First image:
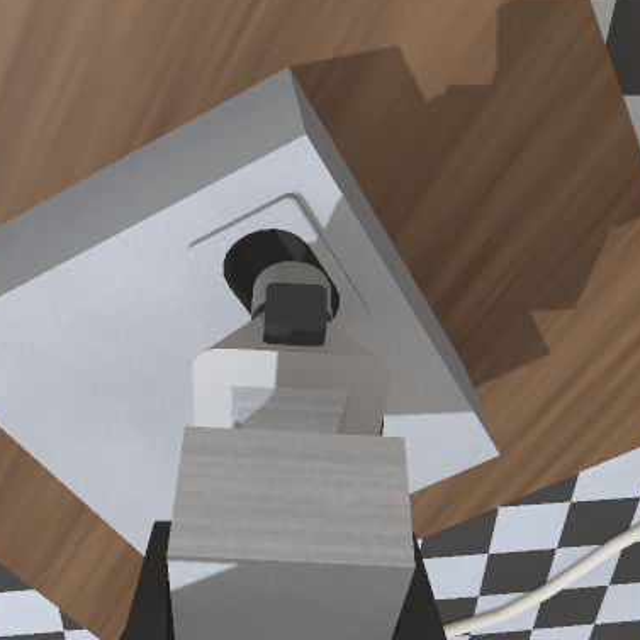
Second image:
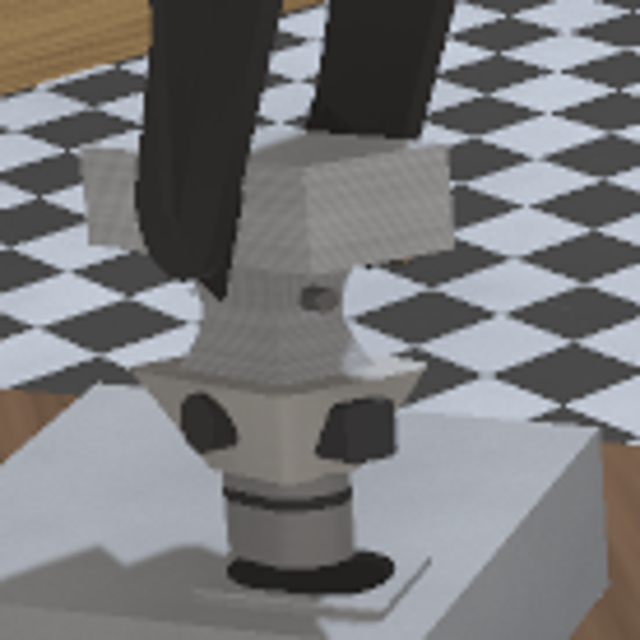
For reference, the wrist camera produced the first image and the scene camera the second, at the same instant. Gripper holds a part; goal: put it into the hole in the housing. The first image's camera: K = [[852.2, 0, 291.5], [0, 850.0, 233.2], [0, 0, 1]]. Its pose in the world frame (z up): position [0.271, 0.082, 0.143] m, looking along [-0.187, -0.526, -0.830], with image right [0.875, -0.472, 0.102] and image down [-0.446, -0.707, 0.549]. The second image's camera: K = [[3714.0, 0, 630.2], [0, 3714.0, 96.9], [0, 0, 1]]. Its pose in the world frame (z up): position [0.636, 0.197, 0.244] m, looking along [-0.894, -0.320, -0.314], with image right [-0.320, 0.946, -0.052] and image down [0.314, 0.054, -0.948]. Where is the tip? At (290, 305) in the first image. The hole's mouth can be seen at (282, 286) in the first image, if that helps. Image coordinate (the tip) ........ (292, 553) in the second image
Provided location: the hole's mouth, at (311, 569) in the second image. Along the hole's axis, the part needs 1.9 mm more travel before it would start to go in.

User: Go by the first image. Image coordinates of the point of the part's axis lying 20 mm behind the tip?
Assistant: (287, 415)
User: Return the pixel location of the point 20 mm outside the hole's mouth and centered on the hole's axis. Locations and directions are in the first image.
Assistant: (296, 376)
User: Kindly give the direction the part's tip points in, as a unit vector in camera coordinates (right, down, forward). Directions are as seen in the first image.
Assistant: [0.02, -0.68, 0.73]
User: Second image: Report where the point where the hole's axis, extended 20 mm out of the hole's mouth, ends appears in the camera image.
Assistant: (298, 426)
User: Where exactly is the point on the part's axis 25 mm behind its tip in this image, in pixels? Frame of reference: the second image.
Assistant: (276, 362)
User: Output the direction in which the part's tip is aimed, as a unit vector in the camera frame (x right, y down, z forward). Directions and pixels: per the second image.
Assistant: [0.07, 0.99, 0.11]
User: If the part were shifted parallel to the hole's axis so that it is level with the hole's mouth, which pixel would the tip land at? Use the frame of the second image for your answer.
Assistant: (293, 567)
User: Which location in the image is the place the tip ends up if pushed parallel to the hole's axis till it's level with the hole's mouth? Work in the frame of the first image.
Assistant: (289, 297)
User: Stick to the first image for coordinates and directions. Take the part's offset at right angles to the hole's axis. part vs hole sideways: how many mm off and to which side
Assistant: 1 mm, right
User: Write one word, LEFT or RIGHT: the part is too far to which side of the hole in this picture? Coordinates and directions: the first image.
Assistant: RIGHT
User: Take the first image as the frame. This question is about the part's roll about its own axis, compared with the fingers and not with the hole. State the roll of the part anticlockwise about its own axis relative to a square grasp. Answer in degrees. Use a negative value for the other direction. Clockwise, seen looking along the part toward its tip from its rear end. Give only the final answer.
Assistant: 0
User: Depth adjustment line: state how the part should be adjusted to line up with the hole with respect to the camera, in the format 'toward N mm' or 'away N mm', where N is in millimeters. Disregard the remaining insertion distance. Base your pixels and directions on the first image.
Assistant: toward 2 mm
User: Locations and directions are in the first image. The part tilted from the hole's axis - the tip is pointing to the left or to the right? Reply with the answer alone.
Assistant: Right
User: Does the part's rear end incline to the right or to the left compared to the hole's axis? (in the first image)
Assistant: Left
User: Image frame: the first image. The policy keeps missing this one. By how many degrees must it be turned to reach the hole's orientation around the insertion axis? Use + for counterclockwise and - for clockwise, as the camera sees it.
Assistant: 31°
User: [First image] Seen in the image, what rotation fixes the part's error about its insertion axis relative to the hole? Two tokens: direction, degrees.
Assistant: anticlockwise 31
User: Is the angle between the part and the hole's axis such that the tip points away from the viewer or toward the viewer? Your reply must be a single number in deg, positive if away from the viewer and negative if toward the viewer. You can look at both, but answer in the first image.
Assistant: -9
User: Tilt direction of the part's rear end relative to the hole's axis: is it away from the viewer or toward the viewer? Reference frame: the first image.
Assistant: Away
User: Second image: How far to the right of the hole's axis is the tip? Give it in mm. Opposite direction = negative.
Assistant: -2
